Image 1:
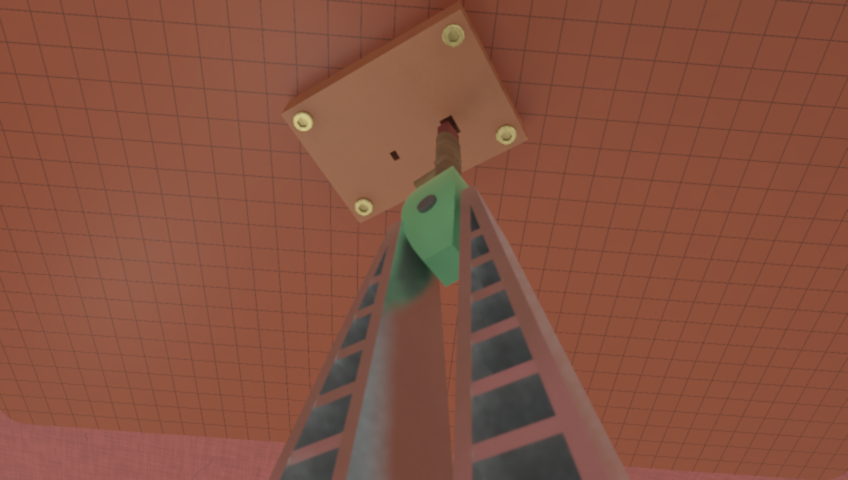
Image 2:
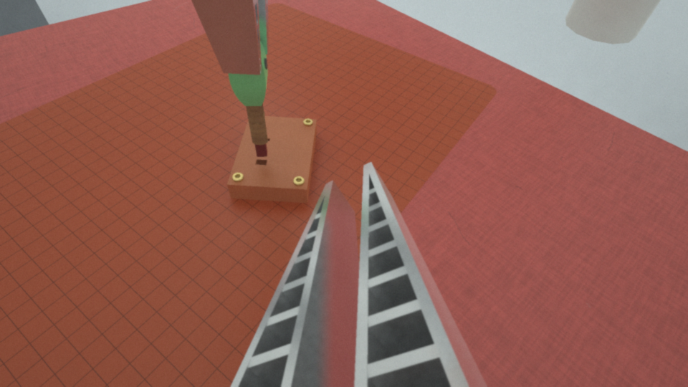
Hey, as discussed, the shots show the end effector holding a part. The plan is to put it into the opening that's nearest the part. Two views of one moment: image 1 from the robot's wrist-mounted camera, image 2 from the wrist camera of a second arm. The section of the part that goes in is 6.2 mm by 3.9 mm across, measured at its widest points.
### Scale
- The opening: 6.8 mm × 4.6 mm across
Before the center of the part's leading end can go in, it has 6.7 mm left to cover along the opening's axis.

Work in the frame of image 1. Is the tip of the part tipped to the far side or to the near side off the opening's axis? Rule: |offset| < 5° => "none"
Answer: none
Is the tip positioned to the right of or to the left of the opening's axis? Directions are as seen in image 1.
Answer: Left
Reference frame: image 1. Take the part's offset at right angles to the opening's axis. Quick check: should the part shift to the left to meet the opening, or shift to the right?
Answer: It should shift to the right.
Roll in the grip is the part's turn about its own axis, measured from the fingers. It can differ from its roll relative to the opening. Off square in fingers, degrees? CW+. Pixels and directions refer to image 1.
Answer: -6°
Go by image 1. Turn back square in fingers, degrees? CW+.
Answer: +6°
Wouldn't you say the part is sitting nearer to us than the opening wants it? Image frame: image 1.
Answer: Yes
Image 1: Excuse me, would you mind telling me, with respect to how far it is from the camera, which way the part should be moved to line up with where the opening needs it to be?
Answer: Farther from the camera
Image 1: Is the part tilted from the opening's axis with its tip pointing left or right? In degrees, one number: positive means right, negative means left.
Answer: 0
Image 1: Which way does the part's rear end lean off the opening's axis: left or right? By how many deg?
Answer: 0°
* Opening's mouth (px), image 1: [450, 126]
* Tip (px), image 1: [448, 130]
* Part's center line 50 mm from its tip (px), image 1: [448, 206]
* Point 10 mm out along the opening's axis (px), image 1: [450, 138]
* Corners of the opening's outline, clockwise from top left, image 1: [439, 121], [451, 114], [461, 132], [449, 138]
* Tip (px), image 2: [262, 154]
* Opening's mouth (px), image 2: [261, 162]
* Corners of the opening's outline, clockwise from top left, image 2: [256, 159], [267, 160], [266, 165], [255, 164]
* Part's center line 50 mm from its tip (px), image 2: [251, 84]
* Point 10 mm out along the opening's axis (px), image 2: [259, 150]
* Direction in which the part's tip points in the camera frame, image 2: [-0.06, 0.65, 0.76]
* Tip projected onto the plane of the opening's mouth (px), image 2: [263, 162]
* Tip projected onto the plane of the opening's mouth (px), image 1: [448, 123]
